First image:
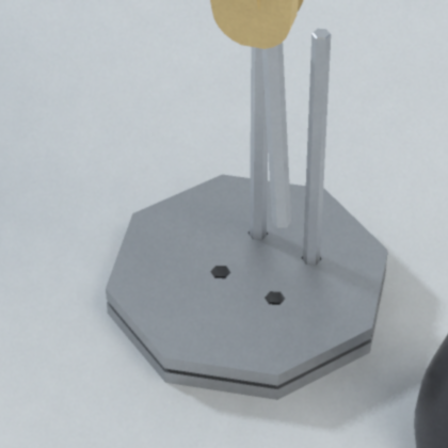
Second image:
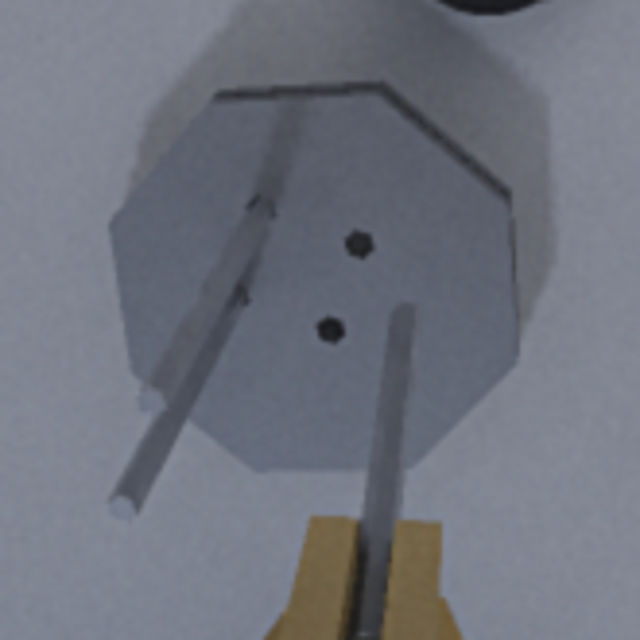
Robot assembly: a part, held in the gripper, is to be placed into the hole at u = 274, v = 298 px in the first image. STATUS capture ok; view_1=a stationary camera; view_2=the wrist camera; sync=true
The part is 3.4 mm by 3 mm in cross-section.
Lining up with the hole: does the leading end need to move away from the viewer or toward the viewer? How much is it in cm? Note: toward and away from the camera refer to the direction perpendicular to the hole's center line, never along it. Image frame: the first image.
away, 1.0 cm

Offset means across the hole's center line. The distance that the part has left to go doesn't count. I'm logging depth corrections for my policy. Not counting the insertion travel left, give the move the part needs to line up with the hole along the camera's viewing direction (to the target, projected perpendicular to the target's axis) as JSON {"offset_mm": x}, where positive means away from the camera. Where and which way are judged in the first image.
{"offset_mm": 10}

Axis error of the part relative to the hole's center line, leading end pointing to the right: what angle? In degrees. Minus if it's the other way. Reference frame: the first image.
3

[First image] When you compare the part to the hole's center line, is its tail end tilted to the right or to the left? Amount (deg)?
left, 3°

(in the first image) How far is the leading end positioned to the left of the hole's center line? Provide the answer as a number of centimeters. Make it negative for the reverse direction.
-0.1

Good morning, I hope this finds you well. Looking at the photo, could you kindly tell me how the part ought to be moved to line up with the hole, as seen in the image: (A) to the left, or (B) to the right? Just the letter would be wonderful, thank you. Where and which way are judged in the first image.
A

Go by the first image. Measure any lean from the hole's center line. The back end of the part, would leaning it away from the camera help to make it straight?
Yes

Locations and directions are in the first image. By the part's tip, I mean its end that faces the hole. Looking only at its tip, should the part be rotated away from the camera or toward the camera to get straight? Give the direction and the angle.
Toward the camera, 2°

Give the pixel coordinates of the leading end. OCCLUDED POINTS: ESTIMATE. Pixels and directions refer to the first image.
(281, 222)

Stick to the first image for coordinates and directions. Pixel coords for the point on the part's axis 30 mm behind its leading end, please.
(275, 95)

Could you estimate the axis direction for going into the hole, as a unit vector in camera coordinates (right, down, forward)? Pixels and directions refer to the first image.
[-0.02, 0.71, 0.70]

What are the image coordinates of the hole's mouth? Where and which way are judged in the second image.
(359, 244)

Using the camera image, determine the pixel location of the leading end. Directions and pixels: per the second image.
(406, 314)

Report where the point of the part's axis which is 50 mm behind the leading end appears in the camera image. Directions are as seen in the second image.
(374, 577)

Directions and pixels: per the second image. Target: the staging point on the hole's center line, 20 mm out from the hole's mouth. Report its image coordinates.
(336, 304)

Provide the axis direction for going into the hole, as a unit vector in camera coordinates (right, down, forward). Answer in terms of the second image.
[0.08, -0.33, 0.94]

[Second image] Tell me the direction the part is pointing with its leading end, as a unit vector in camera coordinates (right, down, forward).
[0.03, -0.38, 0.93]

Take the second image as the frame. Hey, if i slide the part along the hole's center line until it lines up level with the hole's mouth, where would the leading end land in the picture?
(431, 223)

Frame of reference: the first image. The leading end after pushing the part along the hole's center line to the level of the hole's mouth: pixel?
(278, 335)
